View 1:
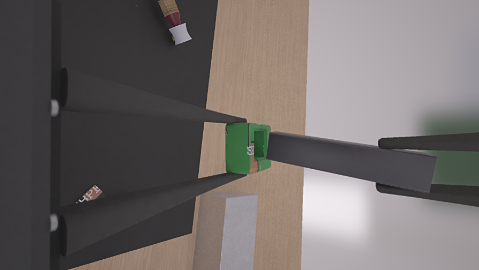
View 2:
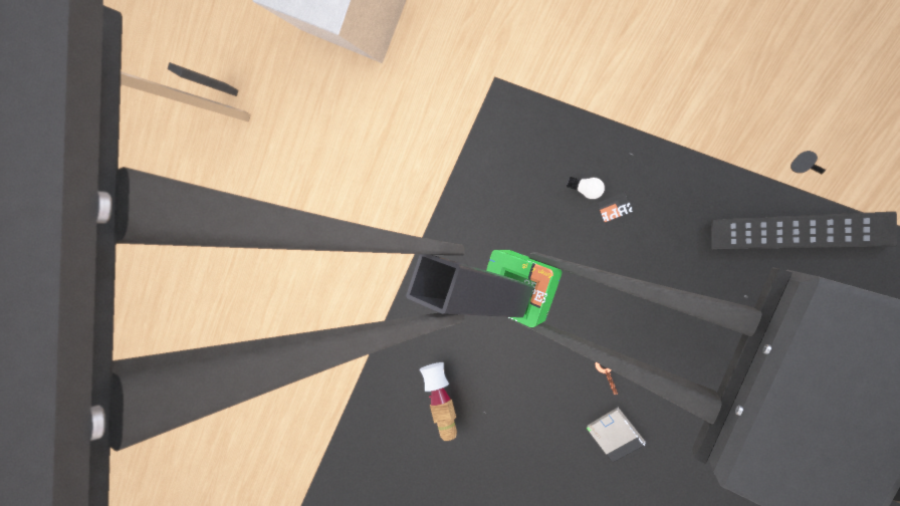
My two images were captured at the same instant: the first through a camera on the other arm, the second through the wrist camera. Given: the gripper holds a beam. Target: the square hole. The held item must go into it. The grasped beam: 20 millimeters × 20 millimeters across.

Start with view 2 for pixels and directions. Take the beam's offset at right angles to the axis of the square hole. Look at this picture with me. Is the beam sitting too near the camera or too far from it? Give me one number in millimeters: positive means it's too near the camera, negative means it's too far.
+2.8 mm
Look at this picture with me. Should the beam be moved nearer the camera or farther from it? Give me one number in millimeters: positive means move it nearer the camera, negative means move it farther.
-2.8 mm
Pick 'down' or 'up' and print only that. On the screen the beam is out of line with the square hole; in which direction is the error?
down
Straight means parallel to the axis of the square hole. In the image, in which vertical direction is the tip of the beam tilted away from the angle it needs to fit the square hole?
Down
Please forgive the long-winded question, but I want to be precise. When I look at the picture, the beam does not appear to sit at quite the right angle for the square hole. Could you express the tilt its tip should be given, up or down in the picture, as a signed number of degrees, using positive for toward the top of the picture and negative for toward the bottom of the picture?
+9.0°
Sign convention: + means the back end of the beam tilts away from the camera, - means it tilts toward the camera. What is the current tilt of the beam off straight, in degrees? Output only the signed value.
-3.2
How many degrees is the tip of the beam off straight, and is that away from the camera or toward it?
3.2°, away from the camera
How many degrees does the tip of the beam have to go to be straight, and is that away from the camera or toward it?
3.2°, toward the camera
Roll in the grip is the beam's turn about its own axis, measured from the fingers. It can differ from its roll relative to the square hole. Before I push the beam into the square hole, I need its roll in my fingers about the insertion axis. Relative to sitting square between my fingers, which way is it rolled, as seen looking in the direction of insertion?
Clockwise
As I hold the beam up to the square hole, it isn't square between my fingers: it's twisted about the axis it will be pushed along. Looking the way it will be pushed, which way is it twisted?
Clockwise
